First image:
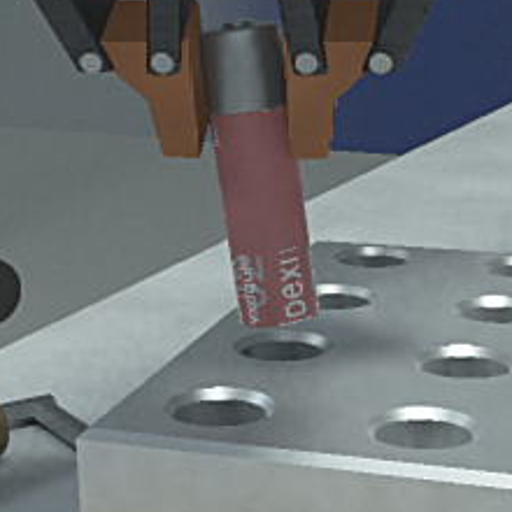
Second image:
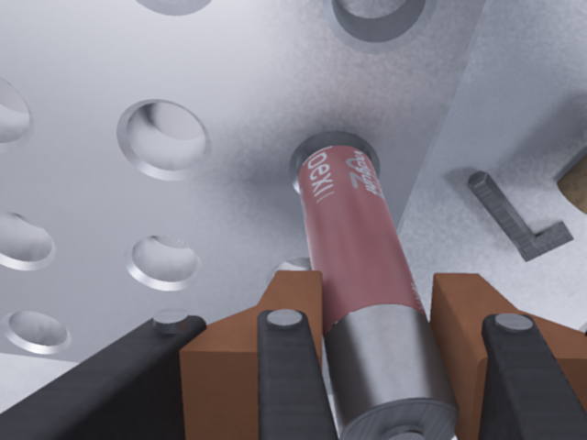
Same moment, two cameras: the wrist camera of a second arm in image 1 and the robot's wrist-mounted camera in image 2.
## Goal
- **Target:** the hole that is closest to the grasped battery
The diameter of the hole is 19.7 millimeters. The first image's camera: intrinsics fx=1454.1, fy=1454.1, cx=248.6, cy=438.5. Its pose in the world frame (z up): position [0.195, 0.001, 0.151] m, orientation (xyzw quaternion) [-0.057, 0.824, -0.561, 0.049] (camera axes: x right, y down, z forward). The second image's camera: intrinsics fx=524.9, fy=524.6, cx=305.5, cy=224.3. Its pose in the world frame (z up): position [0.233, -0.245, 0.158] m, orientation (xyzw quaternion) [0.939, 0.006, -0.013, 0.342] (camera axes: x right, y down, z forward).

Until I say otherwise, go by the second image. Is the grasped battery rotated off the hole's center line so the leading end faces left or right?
left
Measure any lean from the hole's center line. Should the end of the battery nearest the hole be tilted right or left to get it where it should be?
right
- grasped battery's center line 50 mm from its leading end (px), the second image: (380, 349)
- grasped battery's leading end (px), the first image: (279, 316)
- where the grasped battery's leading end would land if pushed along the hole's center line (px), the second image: (335, 158)
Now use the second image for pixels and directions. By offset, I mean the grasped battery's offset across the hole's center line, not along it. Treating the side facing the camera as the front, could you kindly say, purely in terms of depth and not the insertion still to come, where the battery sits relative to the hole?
In front of it
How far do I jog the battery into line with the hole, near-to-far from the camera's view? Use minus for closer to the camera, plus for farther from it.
+4 mm
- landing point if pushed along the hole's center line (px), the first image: (280, 350)
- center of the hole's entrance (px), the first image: (282, 345)
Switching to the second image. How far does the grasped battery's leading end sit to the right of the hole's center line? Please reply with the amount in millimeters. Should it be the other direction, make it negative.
0
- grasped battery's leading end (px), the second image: (335, 177)
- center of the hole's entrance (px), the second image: (334, 170)
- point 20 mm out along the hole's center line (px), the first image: (282, 262)
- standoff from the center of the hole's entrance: 8 mm
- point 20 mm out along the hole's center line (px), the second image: (335, 220)
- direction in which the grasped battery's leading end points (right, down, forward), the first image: [0.15, 0.93, 0.34]
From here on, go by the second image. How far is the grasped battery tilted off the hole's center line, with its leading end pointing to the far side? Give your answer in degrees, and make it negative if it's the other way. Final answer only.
-1
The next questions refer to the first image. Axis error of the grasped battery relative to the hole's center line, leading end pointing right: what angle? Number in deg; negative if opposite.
8
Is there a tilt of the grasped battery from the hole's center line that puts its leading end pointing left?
no
